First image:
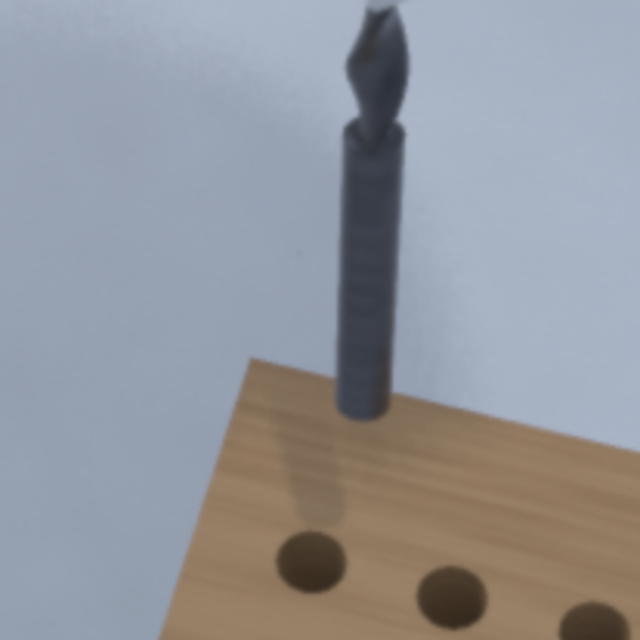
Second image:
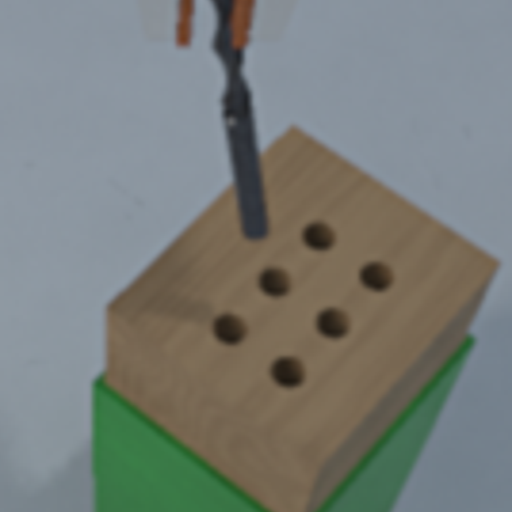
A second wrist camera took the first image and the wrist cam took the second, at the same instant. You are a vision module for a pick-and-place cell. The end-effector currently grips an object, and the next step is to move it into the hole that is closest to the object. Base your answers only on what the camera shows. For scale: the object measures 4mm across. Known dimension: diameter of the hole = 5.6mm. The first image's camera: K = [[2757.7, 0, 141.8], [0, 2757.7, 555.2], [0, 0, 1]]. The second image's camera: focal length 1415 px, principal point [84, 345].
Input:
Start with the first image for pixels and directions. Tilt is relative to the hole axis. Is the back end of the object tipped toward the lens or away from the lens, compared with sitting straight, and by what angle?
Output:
Away from the lens, 11°
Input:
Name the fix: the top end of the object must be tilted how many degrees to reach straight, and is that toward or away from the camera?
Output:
11 degrees toward the camera
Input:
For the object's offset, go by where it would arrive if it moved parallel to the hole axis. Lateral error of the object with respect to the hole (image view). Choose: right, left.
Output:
Right
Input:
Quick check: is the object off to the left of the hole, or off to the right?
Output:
It's off to the right.
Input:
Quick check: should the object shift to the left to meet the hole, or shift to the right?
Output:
It should shift to the left.
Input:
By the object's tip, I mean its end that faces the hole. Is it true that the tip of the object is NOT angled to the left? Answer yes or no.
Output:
yes
